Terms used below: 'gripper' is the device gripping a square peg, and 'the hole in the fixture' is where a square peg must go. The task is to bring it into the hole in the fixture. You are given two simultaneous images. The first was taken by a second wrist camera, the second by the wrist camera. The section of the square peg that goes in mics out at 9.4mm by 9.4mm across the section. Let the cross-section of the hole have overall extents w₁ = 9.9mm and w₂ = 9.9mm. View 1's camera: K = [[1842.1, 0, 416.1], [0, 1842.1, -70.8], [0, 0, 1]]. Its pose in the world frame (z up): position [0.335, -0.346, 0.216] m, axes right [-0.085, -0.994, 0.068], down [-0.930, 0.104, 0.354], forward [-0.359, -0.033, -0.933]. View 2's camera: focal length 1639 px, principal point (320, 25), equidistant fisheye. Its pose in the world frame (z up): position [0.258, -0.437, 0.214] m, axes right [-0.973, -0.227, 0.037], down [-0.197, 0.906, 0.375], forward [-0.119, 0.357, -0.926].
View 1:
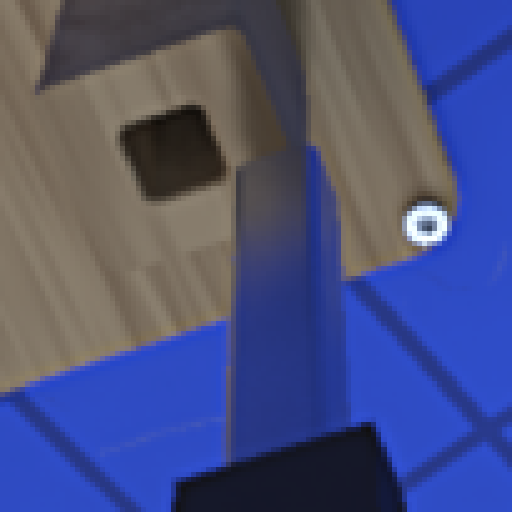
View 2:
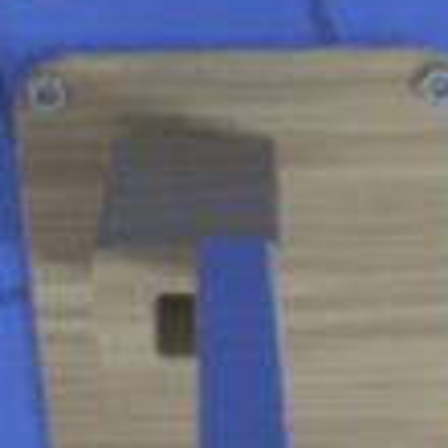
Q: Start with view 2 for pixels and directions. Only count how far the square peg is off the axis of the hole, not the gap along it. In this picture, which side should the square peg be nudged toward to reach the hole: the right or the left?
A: It should be nudged toward the left.

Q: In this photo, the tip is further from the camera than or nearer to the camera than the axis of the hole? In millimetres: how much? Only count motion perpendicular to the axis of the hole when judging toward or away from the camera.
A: nearer, 11.5 mm

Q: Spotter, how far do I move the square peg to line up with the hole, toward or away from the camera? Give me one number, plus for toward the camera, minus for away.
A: -11.5 mm

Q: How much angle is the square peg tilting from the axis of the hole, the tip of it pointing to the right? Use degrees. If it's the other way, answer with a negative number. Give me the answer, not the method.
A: -2

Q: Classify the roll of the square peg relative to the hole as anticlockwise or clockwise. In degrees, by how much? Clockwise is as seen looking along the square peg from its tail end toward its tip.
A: clockwise, 1°
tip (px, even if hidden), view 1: (287, 185)
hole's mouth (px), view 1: (173, 153)
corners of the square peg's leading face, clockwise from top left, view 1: (239, 166), (311, 143), (335, 205), (264, 227)
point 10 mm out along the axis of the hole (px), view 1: (168, 198)
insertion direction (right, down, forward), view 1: [-0.07, -0.35, 0.93]
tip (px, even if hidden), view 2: (234, 267)
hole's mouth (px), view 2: (190, 327)
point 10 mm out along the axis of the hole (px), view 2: (187, 370)
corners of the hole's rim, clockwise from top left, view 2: (150, 295), (227, 293), (229, 358), (154, 359)
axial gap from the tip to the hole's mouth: 3.8 mm
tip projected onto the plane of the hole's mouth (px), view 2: (235, 252)
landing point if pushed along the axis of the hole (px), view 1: (287, 169)
